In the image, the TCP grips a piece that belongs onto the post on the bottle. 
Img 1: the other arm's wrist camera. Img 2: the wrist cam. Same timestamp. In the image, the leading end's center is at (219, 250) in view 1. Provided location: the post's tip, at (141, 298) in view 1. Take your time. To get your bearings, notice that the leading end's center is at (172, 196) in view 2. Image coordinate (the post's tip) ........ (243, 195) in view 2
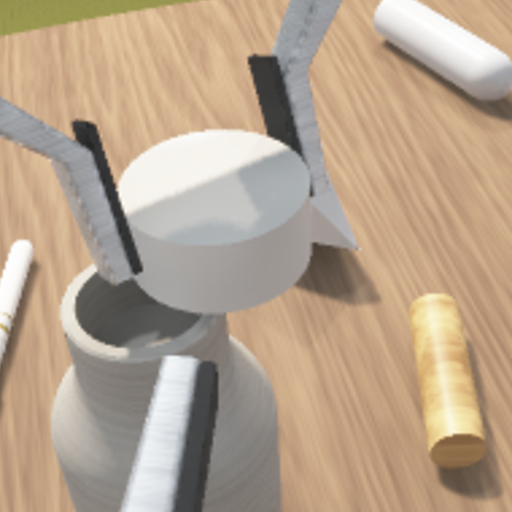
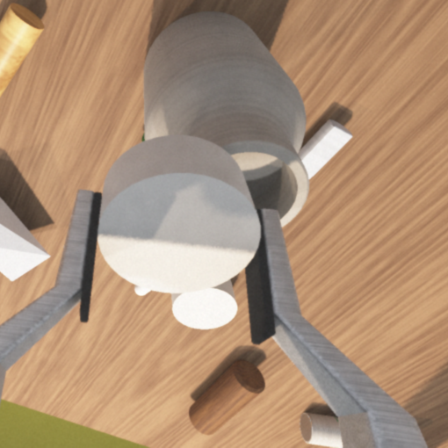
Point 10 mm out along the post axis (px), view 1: (134, 261)
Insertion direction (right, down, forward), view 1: [0.07, 0.68, 0.73]
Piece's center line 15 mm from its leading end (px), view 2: (175, 232)
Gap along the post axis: 2.6 mm
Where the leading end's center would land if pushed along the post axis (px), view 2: (171, 190)
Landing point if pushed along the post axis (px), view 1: (220, 260)

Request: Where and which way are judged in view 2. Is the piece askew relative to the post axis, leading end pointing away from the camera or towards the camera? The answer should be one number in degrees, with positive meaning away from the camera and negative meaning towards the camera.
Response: 0

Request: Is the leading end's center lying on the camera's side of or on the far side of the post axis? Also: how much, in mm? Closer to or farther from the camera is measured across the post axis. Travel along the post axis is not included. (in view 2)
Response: Camera's side, 6.5 mm

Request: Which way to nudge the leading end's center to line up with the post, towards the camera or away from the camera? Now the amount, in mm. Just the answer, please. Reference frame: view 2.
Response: Away, 6.5 mm

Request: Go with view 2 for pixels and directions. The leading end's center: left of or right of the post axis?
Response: Left

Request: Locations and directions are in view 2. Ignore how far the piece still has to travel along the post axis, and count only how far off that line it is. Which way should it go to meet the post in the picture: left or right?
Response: Right

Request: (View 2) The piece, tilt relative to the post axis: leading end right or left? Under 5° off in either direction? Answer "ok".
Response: ok

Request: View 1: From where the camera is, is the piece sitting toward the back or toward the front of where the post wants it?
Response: back

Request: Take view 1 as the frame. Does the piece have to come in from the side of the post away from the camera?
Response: Yes
